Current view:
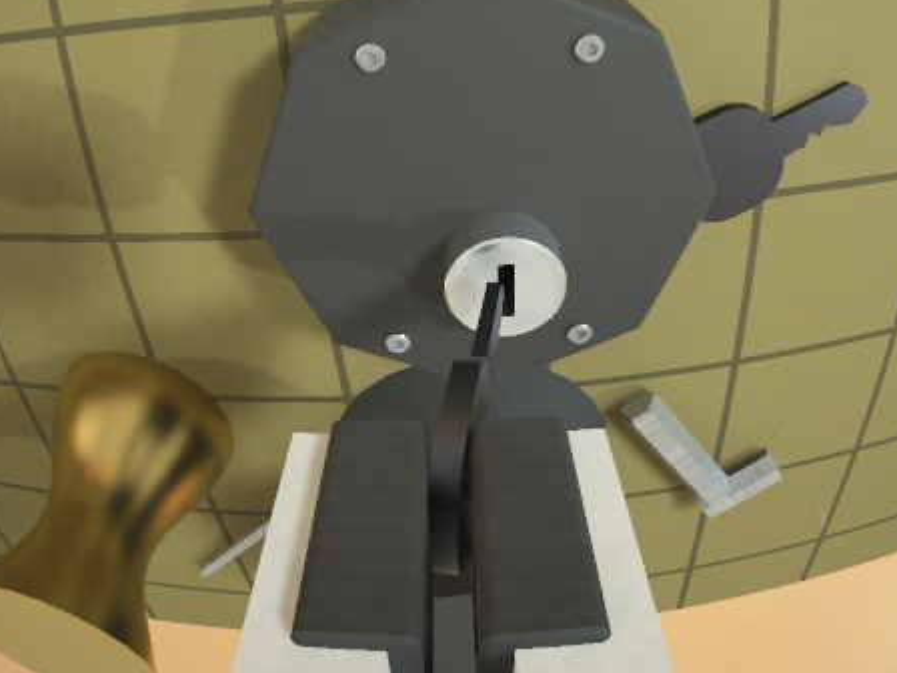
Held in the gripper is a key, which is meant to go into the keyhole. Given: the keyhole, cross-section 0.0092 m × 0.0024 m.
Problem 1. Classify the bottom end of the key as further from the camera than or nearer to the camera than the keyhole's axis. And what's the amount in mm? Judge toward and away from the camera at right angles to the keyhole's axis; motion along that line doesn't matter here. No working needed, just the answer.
nearer, 2.2 mm

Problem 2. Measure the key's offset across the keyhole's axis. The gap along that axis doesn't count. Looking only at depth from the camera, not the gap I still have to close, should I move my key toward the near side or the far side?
Toward the far side.

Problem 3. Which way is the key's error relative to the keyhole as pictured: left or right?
Left

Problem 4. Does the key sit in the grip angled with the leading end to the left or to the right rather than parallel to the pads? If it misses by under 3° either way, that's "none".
right
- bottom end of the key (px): (496, 295)
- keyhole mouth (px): (506, 291)
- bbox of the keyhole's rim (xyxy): [497, 264, 514, 316]
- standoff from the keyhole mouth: 3.8 mm
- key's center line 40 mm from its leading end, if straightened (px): (522, 533)
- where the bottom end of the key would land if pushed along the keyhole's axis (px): (494, 279)
